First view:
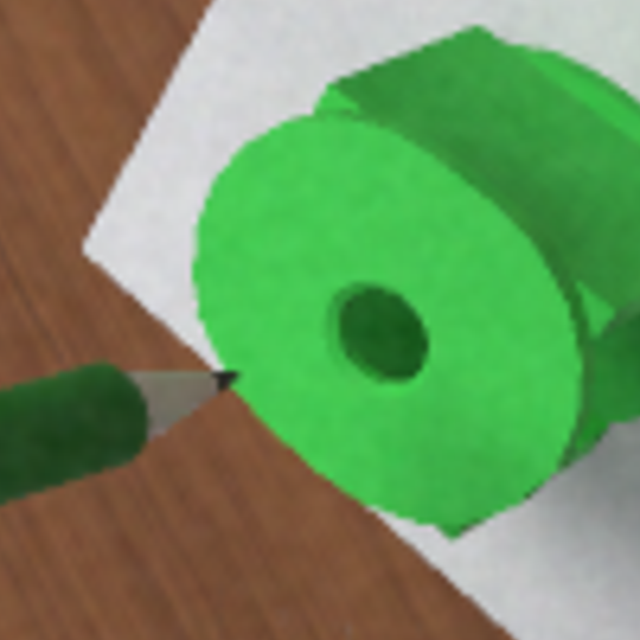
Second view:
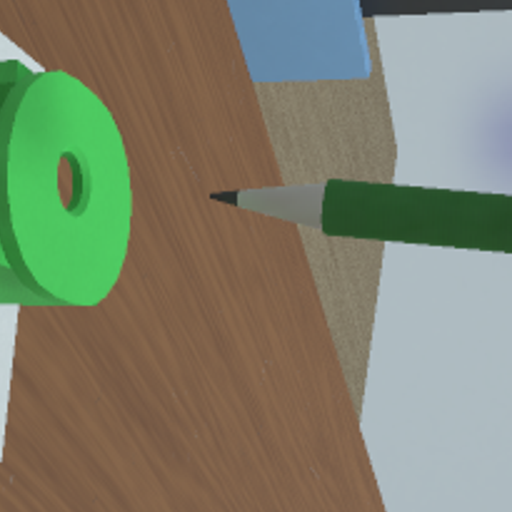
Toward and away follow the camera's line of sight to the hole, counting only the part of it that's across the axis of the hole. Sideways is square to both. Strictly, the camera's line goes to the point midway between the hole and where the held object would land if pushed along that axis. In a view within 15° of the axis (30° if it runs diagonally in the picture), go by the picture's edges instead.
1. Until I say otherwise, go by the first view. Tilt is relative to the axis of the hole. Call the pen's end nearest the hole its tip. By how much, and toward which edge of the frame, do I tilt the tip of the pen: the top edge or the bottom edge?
6° toward the top edge
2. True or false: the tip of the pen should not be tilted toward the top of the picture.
False
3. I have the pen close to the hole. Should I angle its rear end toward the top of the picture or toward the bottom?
Bottom
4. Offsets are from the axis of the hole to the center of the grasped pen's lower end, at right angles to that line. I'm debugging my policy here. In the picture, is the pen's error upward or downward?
Upward
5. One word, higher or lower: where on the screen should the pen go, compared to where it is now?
lower
